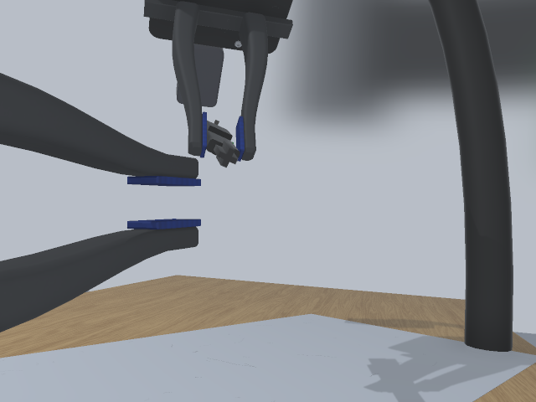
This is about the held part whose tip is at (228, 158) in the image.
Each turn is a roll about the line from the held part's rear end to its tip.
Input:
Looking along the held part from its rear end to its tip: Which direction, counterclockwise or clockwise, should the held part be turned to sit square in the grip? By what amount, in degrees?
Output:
Clockwise, 19°
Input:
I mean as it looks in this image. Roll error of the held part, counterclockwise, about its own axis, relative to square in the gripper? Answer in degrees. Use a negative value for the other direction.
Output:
-19
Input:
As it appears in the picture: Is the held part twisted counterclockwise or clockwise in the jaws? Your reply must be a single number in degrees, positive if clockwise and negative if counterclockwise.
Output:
19
